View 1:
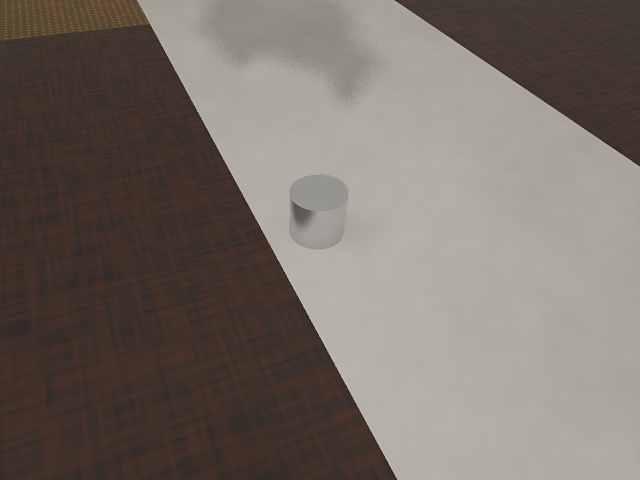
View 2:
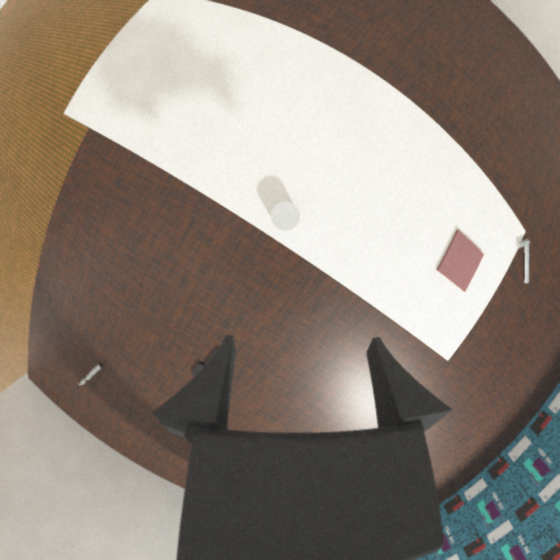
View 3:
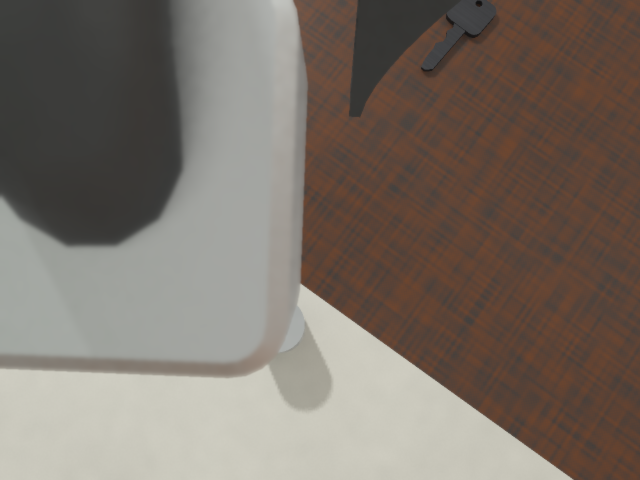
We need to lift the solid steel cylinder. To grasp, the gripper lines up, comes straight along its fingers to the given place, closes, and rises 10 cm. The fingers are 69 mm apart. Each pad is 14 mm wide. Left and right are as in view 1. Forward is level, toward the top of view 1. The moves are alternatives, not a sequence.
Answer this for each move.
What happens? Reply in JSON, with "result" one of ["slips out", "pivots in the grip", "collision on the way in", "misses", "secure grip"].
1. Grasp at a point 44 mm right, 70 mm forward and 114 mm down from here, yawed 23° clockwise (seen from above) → {"result": "misses"}
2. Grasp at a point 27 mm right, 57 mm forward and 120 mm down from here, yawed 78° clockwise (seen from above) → {"result": "secure grip"}
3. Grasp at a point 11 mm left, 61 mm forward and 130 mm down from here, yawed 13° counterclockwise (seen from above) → {"result": "collision on the way in"}
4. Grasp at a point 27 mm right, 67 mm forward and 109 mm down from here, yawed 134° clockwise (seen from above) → {"result": "misses"}
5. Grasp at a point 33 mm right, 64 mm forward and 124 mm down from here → {"result": "secure grip"}
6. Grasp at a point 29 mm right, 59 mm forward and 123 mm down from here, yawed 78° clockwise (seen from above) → {"result": "secure grip"}
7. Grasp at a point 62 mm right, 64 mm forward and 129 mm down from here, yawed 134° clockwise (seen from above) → {"result": "collision on the way in"}
